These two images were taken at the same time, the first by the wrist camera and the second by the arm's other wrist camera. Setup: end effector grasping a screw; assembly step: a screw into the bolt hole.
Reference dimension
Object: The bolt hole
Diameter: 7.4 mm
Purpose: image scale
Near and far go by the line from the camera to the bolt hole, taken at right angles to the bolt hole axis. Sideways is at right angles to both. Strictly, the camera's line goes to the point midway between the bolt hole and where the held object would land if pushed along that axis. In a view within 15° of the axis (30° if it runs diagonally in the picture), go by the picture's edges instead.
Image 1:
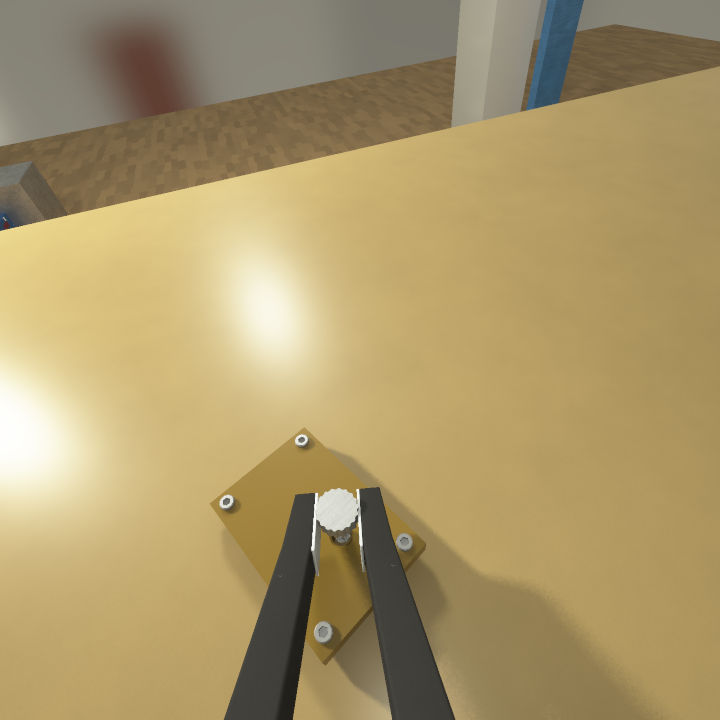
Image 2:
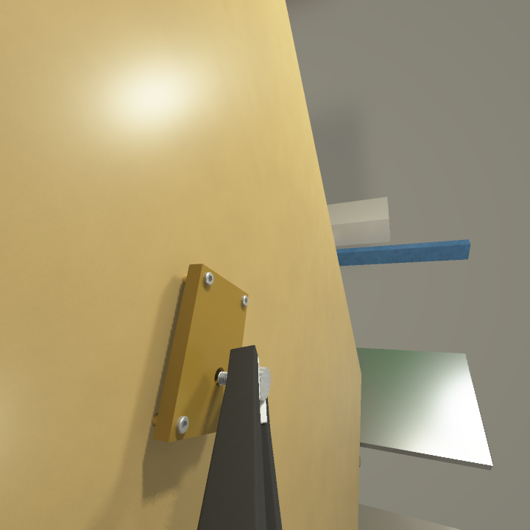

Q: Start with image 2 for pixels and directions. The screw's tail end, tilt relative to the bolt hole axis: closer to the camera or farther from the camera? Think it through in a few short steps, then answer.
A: Tip at (220, 377)
20 mm back along its center line: (258, 382)
If it were straight, that would be at (257, 382)
The difference has a component of 0.6 px farther from the camera
At about 0.87 px/mm, that's 0.6 / 0.87 = 0.7 mm
Its tail end leans asin(0.7 / 20) = 2° that way, so its tip points closer to the camera
So: farther
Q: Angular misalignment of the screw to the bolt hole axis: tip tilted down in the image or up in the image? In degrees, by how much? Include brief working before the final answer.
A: Tip at (220, 377)
20 mm back along its center line: (258, 382)
If it were straight, that would be at (257, 382)
The difference has a component of 0.7 px down in the image
At about 2.34 px/mm, that's 0.7 / 2.34 = 0.3 mm
Its tail end leans asin(0.3 / 20) = 1° that way, so its tip points up in the image
So: 1° up
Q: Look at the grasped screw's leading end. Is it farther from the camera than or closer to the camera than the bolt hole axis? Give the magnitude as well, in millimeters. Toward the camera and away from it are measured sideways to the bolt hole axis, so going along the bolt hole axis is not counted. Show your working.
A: Image 2: tip at (220, 377), bolt hole at (219, 377)
Image 1: tip at (342, 534), bolt hole at (341, 535)
Let g be the gap along the axis, d the offset away from image 2's camera, and s the offset downward in image 2
s ≈ 0.3 mm
In image 2 it looks 0.4 mm out along the axis: 0.86 g + 0.51 d = 0.4
In image 1 it looks 0.5 mm across the axis (right is positive): 0.93 d + 0.36 s = 0.5
Solving: g = 0.2 mm, d = 0.4 mm
So: 0.4 mm farther
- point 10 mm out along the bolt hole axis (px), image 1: (338, 525)
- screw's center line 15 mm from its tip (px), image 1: (339, 519)
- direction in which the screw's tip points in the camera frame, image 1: [0.06, 0.68, 0.73]
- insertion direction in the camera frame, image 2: [-0.92, 0.06, 0.39]
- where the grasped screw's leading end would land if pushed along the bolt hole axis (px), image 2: (219, 377)
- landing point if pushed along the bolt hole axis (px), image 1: (342, 534)
